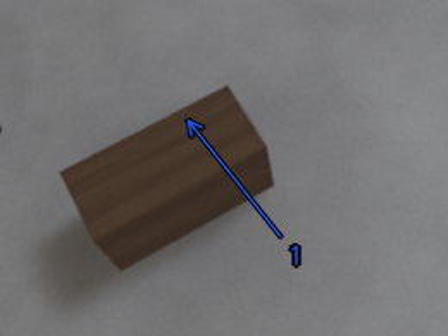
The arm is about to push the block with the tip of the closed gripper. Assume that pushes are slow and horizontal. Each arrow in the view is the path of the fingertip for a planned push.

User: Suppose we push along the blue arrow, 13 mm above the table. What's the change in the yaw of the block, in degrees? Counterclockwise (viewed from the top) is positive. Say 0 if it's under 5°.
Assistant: 66
